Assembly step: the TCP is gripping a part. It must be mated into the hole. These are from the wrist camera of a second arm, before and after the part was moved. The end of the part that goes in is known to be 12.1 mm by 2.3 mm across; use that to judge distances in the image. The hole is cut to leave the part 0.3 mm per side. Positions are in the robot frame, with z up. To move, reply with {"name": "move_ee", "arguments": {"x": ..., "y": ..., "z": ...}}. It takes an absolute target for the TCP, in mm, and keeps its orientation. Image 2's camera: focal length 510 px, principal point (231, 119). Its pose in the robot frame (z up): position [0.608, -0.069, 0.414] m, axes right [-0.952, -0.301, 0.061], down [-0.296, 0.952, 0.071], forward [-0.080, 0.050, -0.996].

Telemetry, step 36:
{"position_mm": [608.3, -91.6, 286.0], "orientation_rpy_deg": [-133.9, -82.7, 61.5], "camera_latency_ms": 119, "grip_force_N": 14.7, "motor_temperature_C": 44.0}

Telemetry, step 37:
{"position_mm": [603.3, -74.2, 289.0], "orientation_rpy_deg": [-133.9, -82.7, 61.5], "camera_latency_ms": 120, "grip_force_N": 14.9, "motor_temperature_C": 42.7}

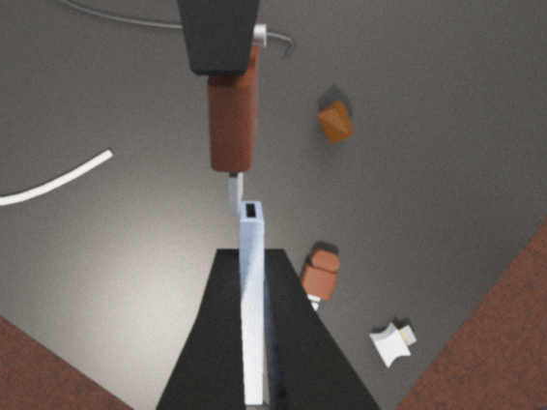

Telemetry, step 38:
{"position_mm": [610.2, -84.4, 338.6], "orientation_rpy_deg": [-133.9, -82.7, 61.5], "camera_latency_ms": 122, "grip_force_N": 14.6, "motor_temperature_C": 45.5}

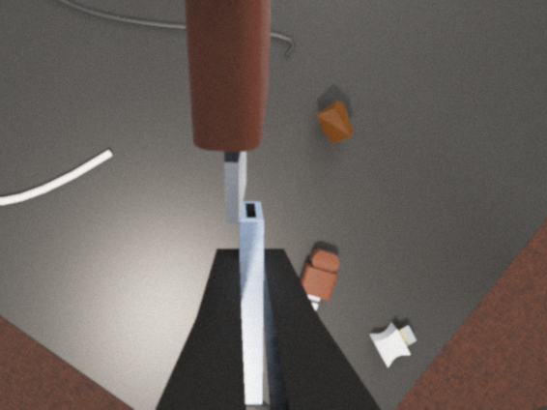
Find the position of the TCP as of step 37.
[603.3, -74.2, 289.0]
